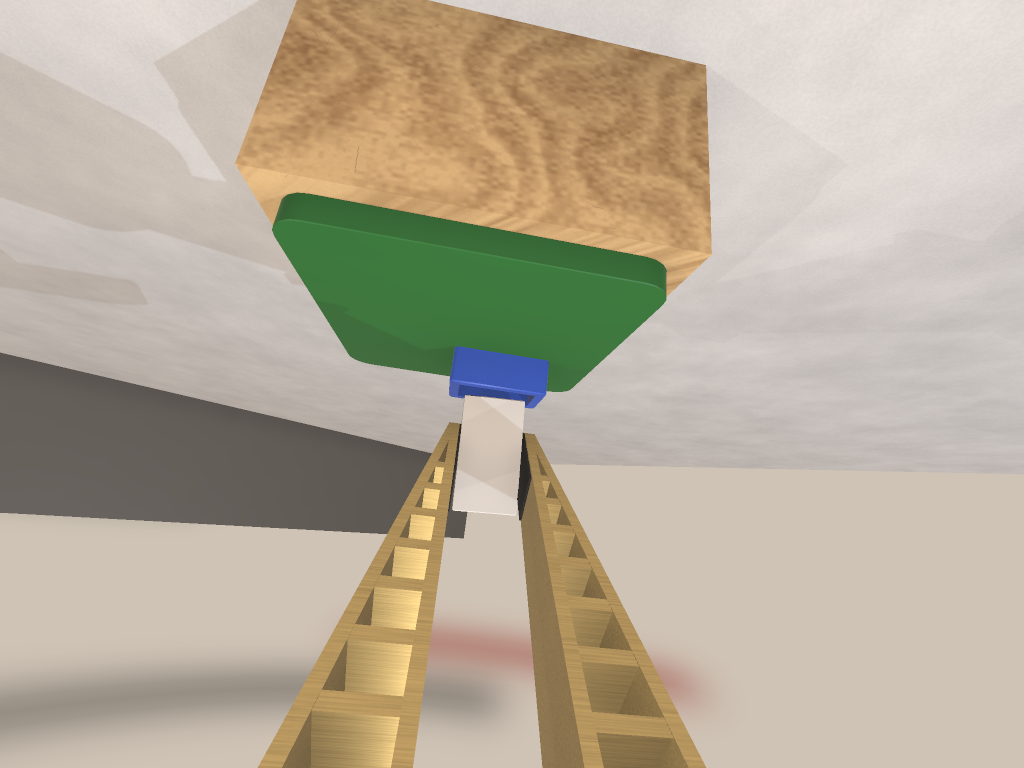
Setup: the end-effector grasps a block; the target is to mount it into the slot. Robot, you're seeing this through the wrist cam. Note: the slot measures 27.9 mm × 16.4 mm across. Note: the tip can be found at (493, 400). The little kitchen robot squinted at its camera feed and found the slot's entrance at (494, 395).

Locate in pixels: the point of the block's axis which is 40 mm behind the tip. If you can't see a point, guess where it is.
(483, 510)
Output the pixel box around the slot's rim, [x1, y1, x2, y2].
[457, 384, 535, 406]
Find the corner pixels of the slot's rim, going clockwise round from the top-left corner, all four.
(459, 384), (535, 395), (526, 406), (457, 395)
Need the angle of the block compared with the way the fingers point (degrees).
55°
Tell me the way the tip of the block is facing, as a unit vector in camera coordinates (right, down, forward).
[0.09, -0.97, 0.23]
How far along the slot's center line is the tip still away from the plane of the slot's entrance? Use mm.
1.8 mm
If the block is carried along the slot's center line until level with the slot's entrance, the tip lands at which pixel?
(494, 395)
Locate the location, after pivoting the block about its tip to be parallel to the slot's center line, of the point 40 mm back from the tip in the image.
(479, 509)
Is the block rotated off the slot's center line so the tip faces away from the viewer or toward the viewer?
Toward
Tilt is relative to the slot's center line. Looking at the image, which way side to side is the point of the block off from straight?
Left
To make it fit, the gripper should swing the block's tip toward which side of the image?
Right
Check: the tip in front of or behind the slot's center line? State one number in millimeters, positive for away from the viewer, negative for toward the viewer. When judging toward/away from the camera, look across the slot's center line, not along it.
-0.3
